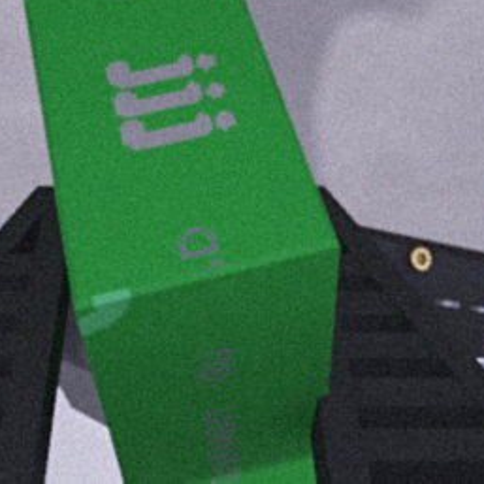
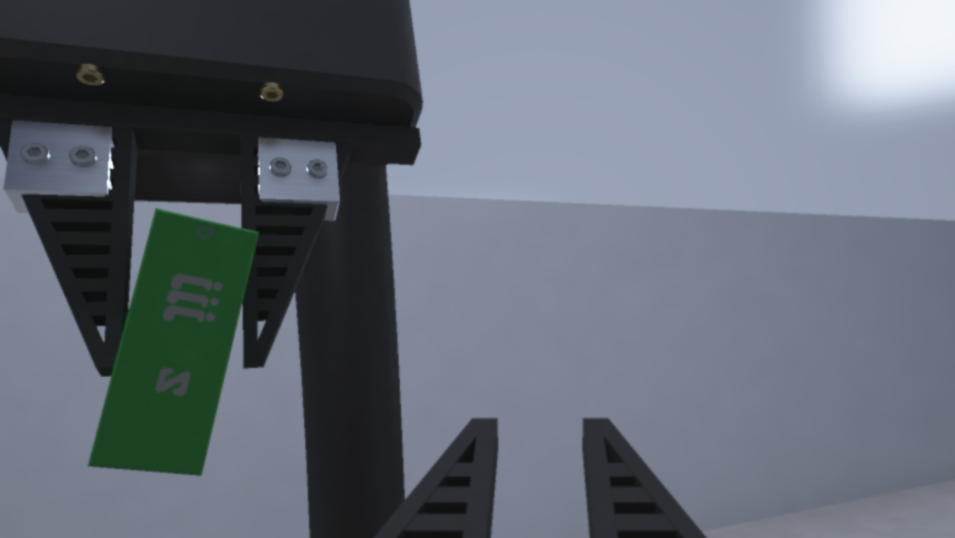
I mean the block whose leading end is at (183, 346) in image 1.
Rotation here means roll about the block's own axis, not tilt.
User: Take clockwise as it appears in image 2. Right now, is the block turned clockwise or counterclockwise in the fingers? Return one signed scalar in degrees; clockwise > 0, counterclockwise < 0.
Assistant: 12.8
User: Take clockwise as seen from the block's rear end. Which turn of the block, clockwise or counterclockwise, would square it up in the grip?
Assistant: clockwise
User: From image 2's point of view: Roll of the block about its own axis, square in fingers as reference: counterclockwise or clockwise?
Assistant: clockwise
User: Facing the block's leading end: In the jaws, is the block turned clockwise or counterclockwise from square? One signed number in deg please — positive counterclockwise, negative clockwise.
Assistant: -12.8
